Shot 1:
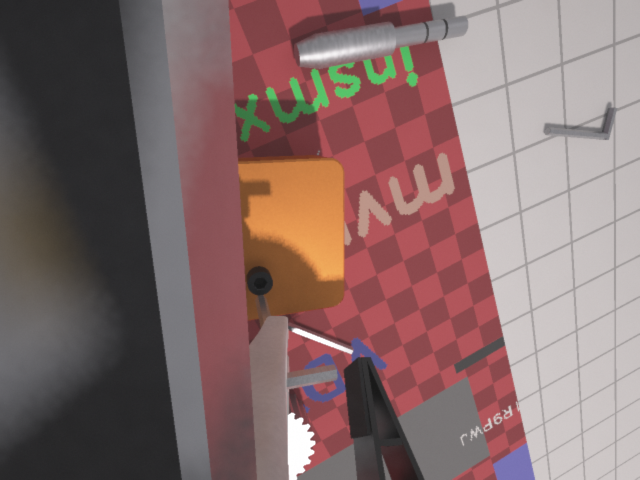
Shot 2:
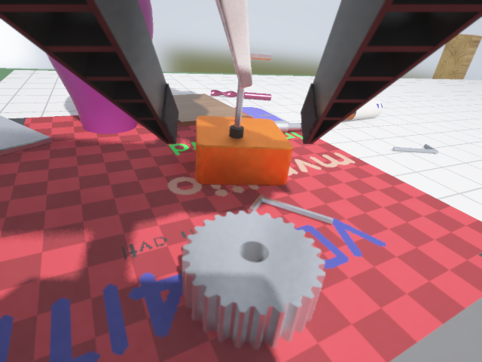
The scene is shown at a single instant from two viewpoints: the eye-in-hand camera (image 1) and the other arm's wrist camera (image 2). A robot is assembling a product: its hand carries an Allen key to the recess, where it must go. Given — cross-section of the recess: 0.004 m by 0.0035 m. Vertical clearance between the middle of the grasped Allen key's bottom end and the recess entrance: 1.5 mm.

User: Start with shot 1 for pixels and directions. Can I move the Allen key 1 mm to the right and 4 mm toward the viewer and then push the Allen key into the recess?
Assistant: No. Swing the Allen key's tail end 4 degrees toward the viewer, pivoting on its tip. Then make that move, and push it straight in.
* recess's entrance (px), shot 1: [260, 283]
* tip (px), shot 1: [260, 299]
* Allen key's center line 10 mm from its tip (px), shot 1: [264, 317]
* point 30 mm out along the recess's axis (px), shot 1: [276, 336]
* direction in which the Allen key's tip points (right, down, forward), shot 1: [-0.27, -0.35, 0.90]
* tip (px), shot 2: [237, 127]
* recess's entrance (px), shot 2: [236, 127]
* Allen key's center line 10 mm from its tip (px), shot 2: [239, 108]
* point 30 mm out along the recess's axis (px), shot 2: [242, 66]
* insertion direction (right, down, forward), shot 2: [-0.09, 0.87, 0.48]
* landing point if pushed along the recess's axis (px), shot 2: [237, 129]
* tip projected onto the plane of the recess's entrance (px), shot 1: [260, 297]
